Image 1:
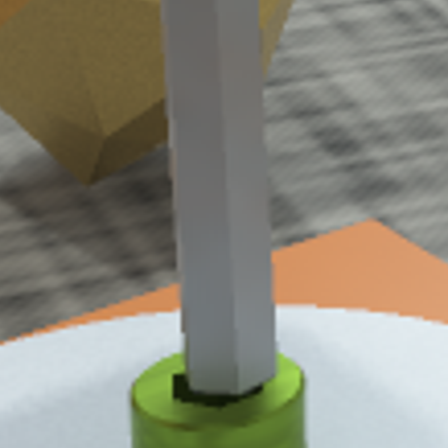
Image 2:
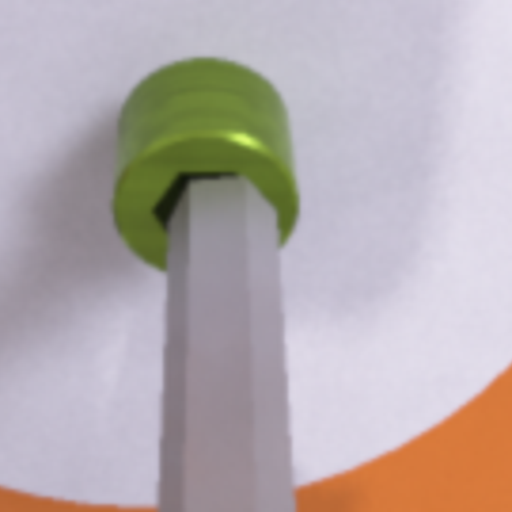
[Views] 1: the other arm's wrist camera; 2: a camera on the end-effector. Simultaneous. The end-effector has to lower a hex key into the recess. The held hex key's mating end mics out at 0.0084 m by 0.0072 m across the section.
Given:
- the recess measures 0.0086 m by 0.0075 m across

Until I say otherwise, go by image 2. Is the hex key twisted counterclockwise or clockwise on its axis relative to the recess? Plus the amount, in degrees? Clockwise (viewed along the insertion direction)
counterclockwise, 8°

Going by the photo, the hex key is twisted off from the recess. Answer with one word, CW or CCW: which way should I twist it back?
CW

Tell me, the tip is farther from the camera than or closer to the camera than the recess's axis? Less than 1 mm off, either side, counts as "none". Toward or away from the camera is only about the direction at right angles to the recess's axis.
none

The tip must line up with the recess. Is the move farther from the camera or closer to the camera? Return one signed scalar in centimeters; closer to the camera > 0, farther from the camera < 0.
0.0

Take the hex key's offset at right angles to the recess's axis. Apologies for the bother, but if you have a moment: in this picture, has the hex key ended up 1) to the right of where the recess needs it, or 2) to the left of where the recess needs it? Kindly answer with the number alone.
1

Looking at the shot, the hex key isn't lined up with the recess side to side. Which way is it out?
Right
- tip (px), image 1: (231, 376)
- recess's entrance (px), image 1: (218, 383)
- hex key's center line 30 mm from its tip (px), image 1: (212, 63)
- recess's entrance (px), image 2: (206, 211)
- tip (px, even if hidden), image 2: (222, 213)
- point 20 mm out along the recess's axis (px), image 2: (211, 390)
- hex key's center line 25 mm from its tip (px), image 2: (225, 442)
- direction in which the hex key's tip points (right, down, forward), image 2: [0.04, -0.41, 0.91]
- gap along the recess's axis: 0.0 cm
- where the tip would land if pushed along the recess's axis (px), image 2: (222, 211)
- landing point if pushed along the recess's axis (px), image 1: (231, 378)

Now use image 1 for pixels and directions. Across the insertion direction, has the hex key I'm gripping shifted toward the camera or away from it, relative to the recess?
It has shifted away from the camera.

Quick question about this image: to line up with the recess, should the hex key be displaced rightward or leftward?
It should be displaced leftward.

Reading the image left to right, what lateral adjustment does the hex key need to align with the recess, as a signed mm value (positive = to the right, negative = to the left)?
-1 mm
